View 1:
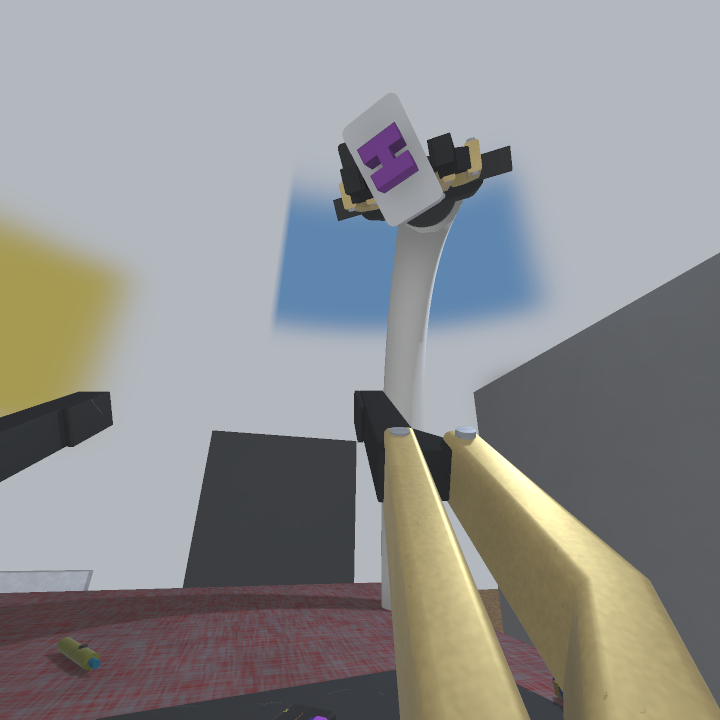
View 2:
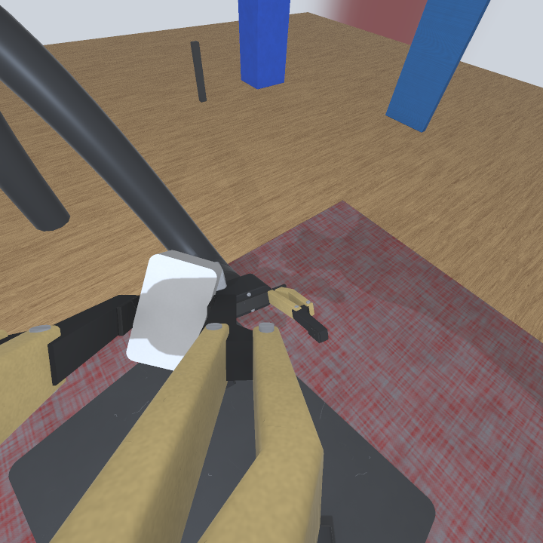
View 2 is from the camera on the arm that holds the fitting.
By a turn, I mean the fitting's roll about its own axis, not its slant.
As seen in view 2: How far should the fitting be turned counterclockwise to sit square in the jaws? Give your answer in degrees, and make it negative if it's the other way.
16
